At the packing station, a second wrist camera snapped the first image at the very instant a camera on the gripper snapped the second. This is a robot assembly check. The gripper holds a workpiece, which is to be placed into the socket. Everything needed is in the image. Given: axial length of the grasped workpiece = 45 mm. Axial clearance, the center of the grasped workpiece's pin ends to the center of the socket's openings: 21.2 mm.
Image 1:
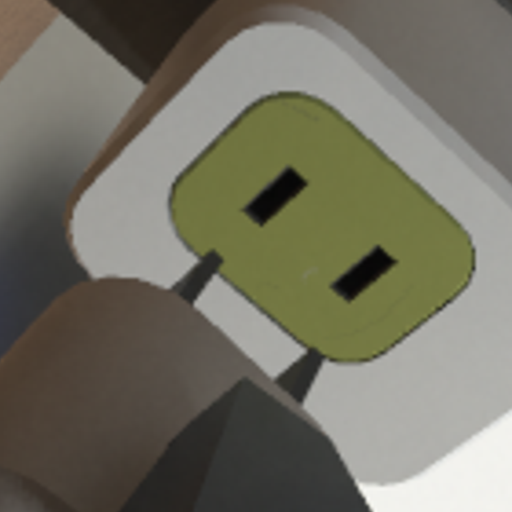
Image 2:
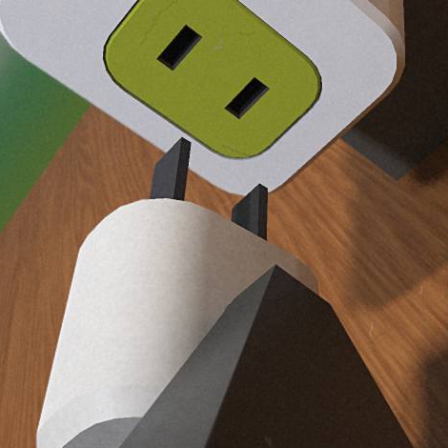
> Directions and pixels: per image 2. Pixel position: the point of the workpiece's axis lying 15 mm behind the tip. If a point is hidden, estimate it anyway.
(205, 255)
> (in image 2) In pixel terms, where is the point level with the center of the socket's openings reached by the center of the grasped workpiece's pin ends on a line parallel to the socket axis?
(233, 91)
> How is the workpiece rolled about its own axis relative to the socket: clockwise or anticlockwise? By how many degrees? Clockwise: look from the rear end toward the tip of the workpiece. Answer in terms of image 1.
0 degrees
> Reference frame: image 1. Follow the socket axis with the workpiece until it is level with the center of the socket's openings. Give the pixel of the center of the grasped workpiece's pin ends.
(294, 208)
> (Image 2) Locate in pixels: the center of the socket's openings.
(213, 73)
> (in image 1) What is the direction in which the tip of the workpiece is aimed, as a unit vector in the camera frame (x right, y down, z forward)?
[0.22, -0.51, 0.83]
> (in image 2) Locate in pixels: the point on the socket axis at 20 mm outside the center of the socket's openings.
(191, 151)
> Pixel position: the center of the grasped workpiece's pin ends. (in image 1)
(248, 320)
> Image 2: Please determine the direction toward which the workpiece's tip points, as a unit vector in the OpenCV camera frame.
[-0.05, -0.74, 0.67]
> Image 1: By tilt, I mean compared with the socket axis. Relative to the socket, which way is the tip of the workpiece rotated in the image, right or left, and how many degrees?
Right, 6 degrees
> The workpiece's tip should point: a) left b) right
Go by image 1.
a
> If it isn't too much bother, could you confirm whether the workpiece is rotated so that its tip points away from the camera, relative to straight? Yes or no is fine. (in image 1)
Yes
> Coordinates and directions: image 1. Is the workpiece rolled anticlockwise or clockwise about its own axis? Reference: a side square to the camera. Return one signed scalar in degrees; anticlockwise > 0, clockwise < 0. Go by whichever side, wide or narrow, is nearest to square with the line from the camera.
-14
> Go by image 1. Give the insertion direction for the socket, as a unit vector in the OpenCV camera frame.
[0.15, -0.58, 0.80]
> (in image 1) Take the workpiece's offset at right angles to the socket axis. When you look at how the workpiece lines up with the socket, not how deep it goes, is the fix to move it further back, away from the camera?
Yes
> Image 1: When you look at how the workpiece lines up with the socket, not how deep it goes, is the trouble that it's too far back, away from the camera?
No
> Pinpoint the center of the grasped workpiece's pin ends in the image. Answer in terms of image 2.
(212, 174)
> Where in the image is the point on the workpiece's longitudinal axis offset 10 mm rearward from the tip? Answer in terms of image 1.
(213, 377)
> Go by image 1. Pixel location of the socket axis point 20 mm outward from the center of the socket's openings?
(280, 343)
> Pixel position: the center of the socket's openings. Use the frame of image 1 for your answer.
(319, 235)
